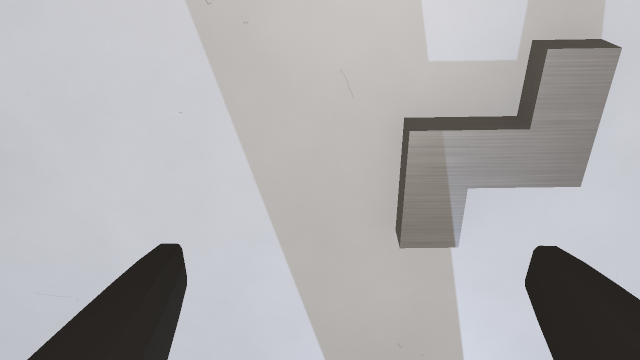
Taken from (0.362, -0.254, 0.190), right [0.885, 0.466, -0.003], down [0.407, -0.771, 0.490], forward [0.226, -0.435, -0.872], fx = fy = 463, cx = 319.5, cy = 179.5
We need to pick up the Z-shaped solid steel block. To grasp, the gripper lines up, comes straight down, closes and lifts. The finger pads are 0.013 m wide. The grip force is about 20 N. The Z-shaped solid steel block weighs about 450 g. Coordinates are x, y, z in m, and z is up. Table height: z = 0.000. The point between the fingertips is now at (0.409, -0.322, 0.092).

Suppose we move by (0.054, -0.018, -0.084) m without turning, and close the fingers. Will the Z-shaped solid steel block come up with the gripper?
Yes.
